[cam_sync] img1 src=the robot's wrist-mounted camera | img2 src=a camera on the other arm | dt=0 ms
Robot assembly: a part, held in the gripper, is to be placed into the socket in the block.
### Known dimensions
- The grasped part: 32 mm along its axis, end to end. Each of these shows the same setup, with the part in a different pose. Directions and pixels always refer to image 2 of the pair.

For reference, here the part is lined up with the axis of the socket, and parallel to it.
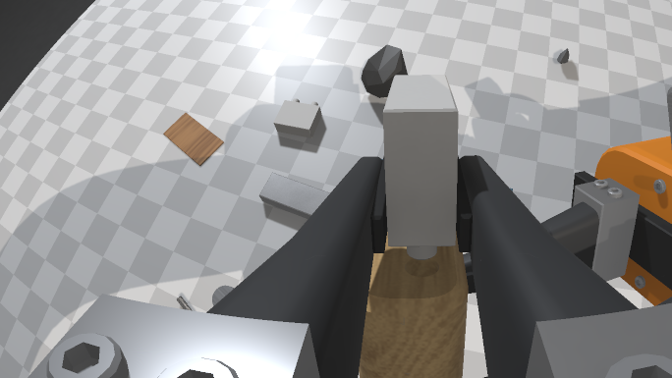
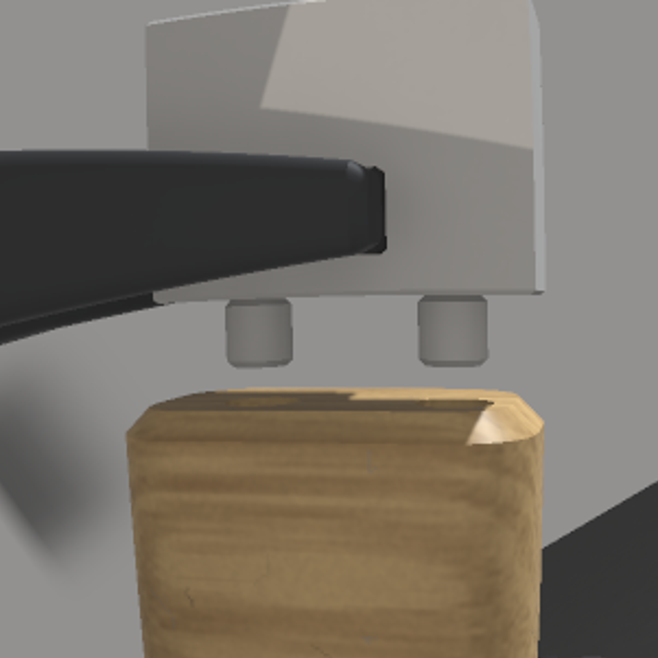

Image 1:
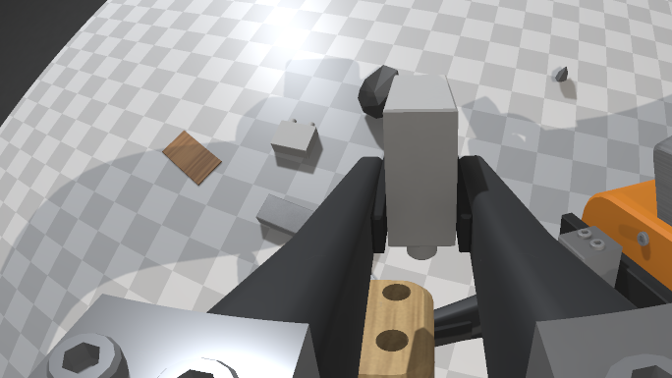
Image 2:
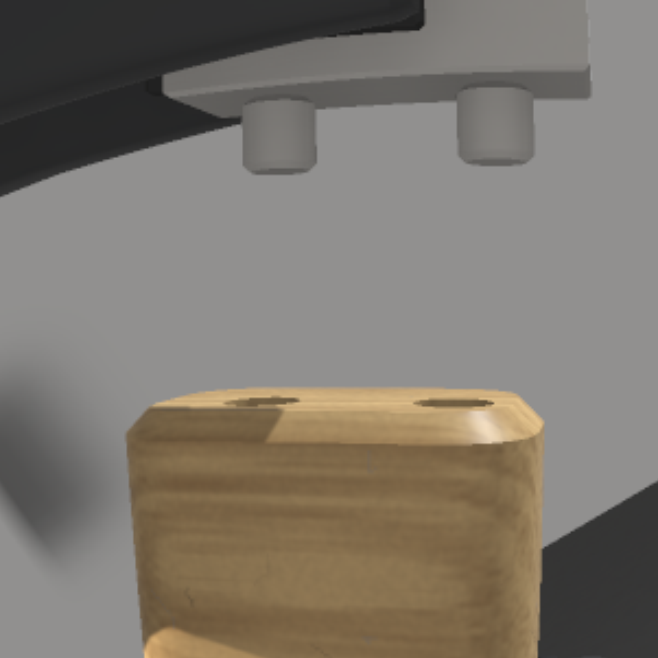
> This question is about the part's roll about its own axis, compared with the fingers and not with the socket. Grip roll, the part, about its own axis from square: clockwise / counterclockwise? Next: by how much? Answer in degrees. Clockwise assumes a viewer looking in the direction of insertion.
0.0 deg
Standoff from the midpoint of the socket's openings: 20.0 mm

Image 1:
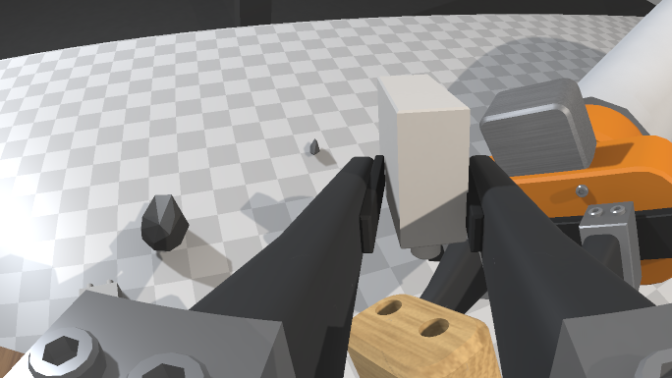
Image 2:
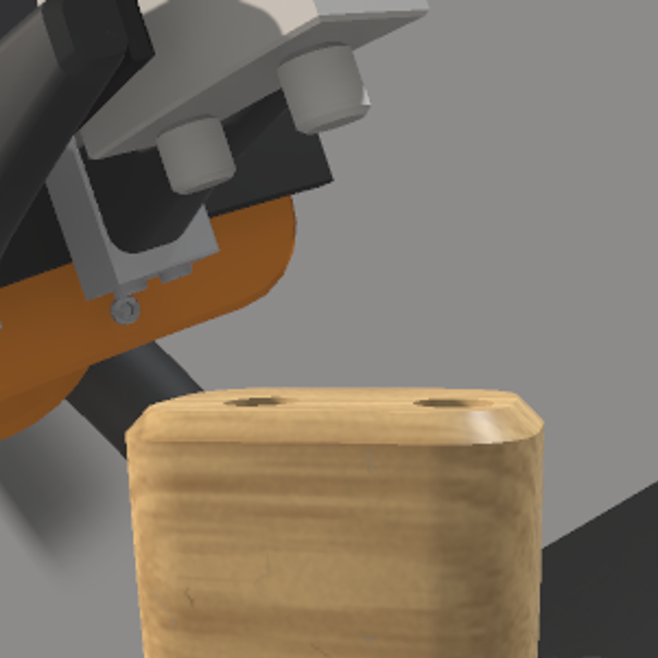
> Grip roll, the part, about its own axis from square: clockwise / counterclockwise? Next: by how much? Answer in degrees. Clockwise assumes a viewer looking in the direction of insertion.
10.8 deg counterclockwise
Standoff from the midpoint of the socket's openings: 21.5 mm

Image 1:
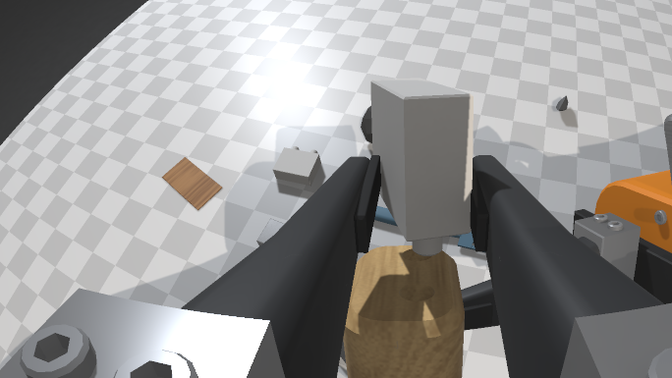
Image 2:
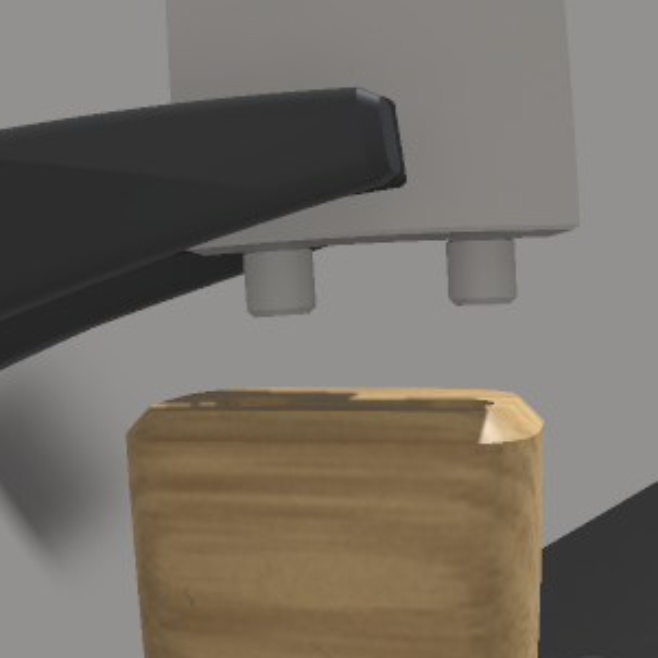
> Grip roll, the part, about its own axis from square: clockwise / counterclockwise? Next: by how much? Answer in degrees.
15.5 deg counterclockwise
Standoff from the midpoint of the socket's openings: 8.2 mm
